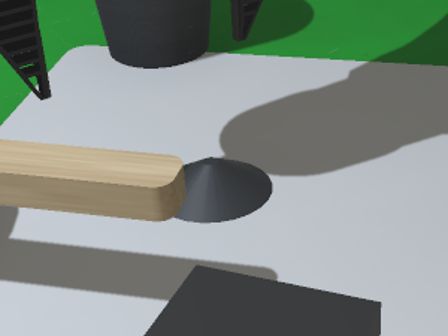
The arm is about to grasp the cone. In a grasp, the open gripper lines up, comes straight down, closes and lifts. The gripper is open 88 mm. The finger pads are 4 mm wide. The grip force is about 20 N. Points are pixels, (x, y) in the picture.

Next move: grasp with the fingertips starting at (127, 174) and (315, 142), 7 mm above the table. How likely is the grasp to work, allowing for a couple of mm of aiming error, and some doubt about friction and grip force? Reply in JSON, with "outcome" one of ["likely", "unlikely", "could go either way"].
{"outcome": "unlikely"}
